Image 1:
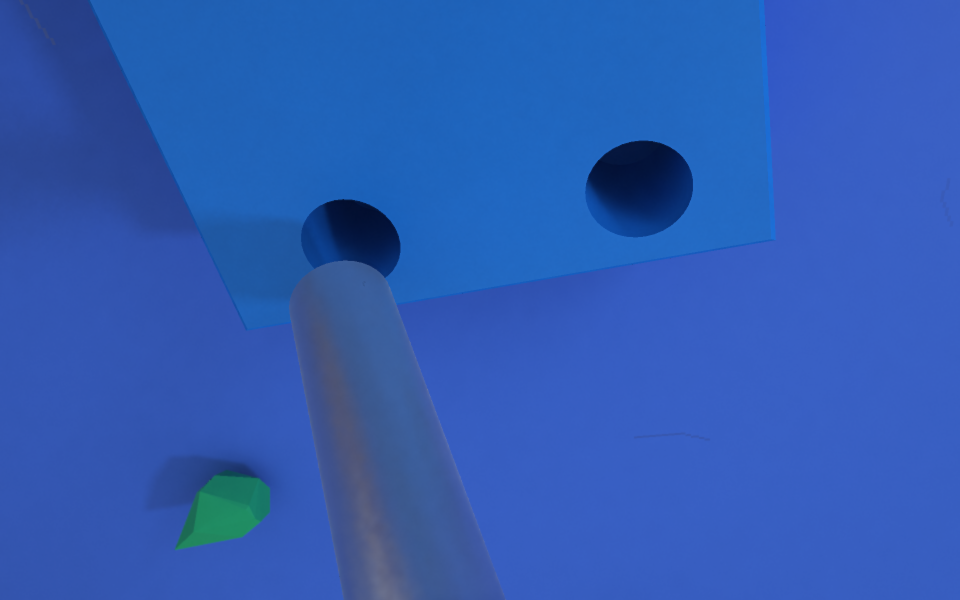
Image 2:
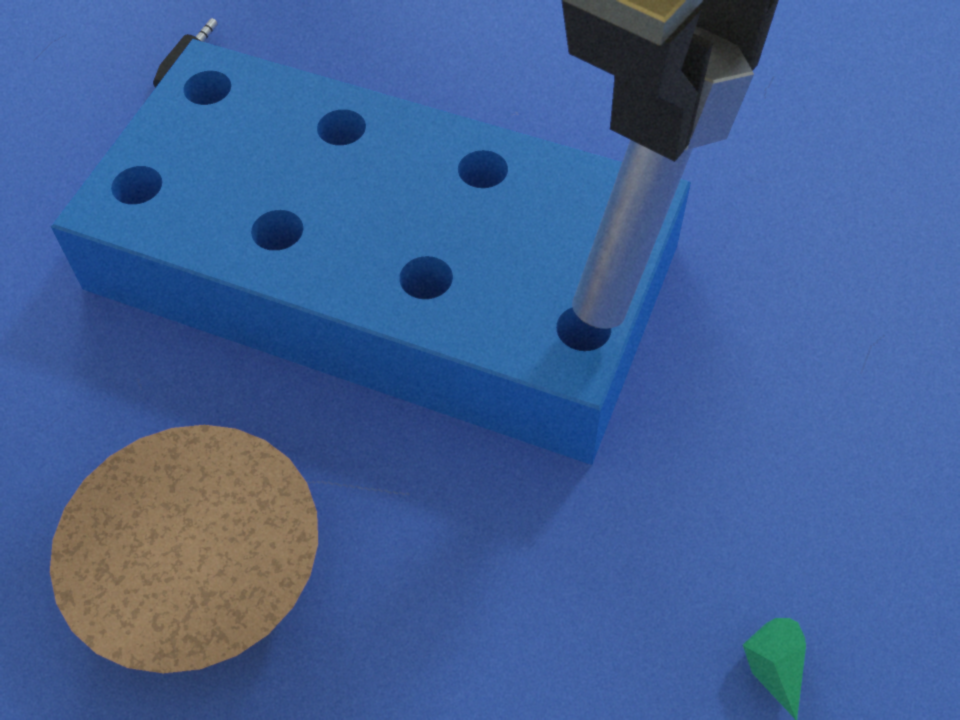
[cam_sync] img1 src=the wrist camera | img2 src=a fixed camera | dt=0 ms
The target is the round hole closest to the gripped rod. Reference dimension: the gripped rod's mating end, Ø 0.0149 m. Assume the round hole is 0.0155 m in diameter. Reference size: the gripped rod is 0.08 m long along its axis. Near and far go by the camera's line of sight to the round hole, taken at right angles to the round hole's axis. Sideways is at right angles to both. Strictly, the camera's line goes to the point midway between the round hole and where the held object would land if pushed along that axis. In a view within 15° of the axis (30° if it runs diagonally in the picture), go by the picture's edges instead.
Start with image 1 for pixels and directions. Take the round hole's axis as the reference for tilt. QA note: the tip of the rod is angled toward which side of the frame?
Left
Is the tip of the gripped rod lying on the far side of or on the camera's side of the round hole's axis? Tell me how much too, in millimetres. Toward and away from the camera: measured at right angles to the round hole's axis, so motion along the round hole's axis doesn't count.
3 mm to the far side
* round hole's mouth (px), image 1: (350, 244)
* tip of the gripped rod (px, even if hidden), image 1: (339, 299)
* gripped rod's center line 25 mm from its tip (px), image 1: (371, 412)
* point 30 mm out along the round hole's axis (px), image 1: (305, 364)
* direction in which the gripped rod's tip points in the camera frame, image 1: [-0.29, -0.56, 0.78]
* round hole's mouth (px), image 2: (583, 328)
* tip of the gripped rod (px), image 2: (597, 313)
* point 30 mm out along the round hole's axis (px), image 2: (591, 263)
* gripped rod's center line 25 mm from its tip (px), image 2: (624, 240)
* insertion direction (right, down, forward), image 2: [0.01, 0.53, 0.84]
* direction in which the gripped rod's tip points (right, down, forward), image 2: [-0.22, 0.72, 0.66]
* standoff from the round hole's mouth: 10 mm
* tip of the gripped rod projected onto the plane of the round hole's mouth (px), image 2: (594, 334)
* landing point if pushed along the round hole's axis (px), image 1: (352, 263)
